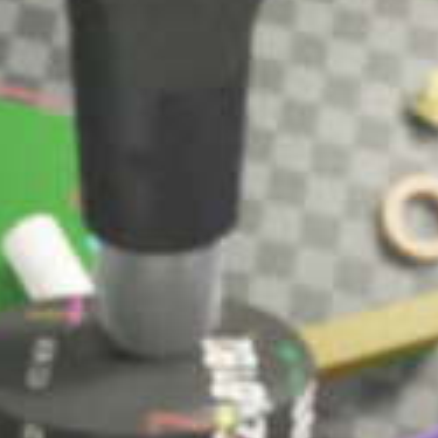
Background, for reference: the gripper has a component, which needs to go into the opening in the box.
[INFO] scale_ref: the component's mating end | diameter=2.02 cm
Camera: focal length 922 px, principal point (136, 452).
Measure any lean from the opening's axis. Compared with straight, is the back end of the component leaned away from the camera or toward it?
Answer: Toward the camera

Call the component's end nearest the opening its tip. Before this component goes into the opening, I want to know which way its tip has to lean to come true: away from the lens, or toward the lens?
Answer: Toward the lens

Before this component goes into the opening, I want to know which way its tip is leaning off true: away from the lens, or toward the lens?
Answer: Away from the lens

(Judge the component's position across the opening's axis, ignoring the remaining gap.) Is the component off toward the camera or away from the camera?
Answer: toward the camera

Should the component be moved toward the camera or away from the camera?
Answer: away from the camera

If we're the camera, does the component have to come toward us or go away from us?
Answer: away from us

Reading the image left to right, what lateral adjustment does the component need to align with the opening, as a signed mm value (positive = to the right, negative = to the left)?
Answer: -4.6 mm
